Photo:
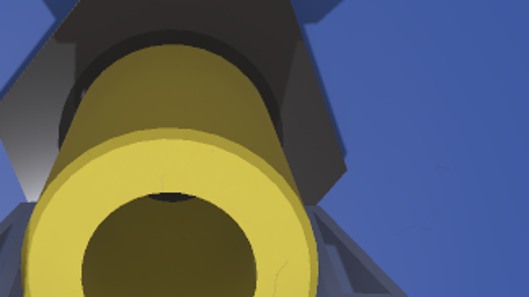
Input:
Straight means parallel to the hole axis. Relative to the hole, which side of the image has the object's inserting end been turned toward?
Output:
Right
